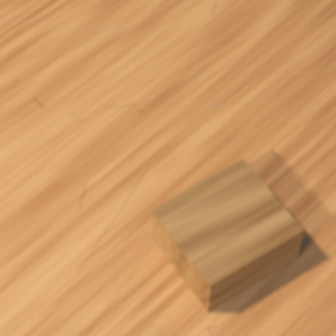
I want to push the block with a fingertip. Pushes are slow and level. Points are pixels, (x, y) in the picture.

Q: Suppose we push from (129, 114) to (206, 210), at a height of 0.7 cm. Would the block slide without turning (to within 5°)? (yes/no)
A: yes
